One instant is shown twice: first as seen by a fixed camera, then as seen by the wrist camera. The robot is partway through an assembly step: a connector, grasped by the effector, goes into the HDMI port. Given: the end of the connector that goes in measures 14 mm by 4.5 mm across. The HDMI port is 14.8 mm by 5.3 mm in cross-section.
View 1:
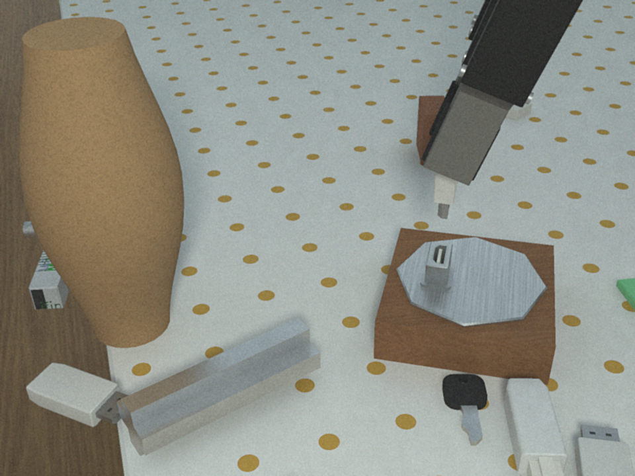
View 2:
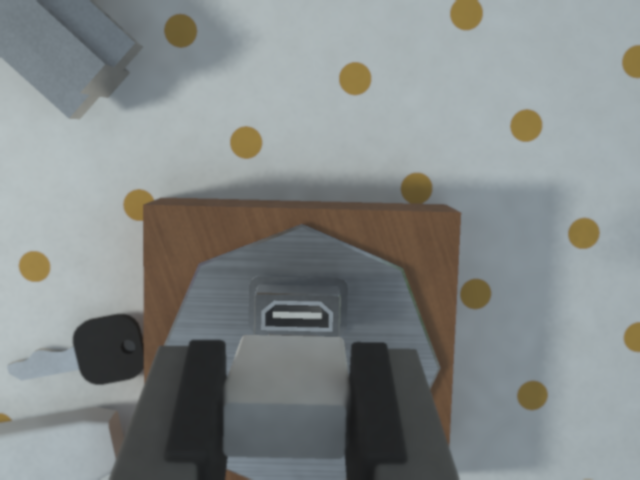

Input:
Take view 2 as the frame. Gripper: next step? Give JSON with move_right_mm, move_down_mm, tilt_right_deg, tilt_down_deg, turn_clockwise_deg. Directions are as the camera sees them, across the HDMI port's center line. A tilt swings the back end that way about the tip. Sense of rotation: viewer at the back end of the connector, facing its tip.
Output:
{"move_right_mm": 0.1, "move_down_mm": -0.2, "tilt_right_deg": 0, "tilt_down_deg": 0, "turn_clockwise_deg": 0}
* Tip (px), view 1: (443, 210)
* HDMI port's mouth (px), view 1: (439, 254)
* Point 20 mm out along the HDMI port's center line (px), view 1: (442, 218)
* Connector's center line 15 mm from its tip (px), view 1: (446, 181)
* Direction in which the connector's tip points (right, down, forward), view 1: [0.02, 0.83, 0.56]
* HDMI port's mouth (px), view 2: (297, 316)
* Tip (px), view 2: (293, 345)
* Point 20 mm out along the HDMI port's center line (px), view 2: (294, 338)
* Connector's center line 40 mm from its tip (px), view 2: (285, 419)
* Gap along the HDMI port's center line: 24.2 mm
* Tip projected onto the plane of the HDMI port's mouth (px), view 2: (296, 316)
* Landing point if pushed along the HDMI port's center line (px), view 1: (439, 254)
